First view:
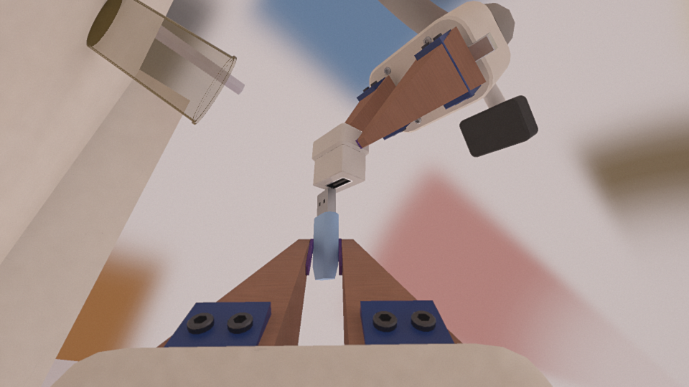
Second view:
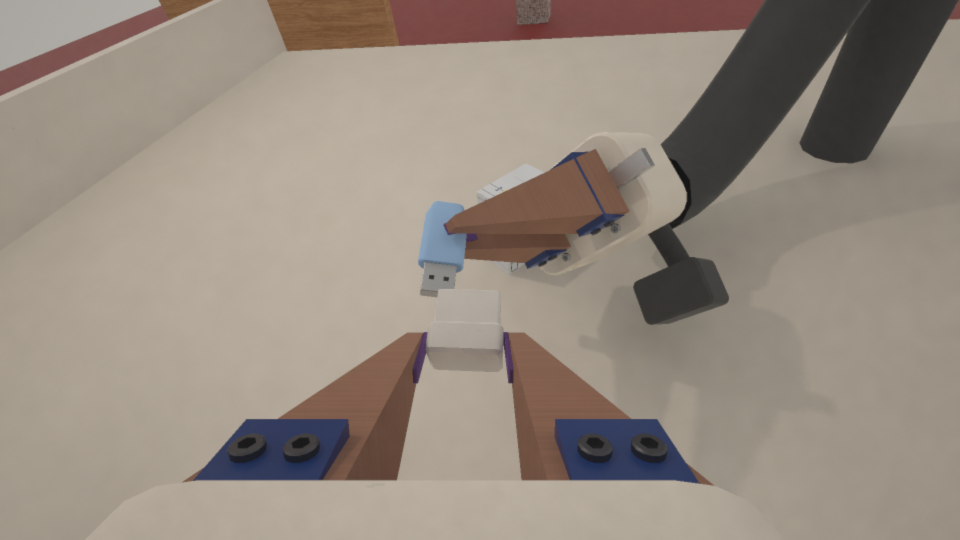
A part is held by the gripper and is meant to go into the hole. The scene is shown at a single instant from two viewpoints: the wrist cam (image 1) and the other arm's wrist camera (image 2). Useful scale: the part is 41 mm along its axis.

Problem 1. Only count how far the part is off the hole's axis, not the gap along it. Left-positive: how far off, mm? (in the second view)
12.2 mm
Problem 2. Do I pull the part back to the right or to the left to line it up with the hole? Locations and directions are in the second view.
right
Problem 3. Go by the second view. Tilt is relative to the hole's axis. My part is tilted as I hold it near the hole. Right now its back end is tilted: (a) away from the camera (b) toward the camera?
b
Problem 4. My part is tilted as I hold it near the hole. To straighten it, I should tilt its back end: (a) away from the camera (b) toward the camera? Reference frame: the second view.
a
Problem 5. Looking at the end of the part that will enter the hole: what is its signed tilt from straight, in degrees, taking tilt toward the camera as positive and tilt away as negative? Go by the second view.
-3°
